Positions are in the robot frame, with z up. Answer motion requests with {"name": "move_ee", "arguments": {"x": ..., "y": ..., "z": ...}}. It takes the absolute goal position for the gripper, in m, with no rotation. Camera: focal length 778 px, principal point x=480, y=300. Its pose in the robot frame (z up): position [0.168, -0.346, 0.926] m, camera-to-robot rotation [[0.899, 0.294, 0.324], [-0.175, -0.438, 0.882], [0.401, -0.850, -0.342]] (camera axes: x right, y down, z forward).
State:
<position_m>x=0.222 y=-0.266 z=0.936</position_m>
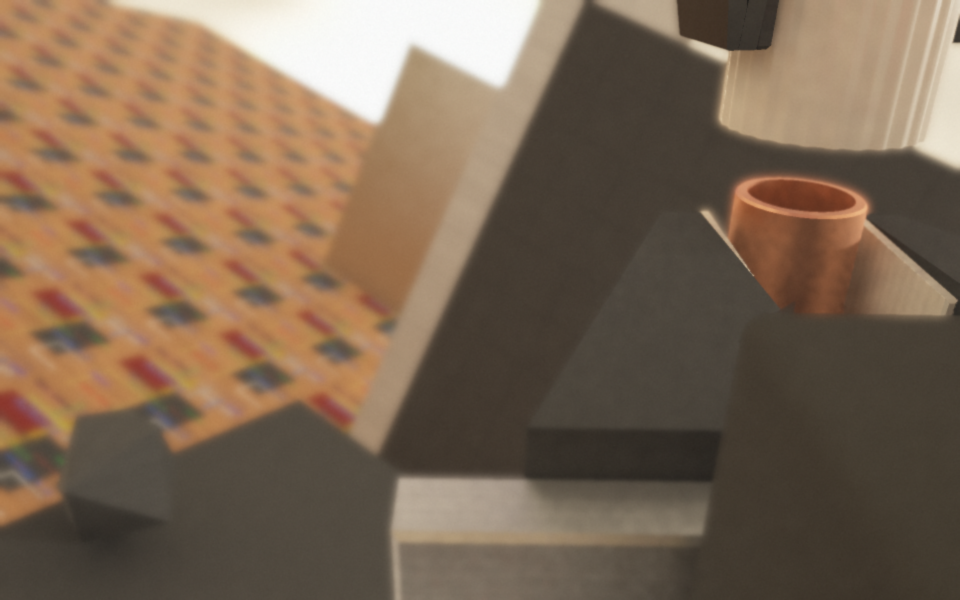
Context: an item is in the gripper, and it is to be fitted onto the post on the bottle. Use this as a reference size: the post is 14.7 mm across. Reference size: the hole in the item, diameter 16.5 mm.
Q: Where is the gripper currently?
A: x=0.222 y=-0.266 z=0.936
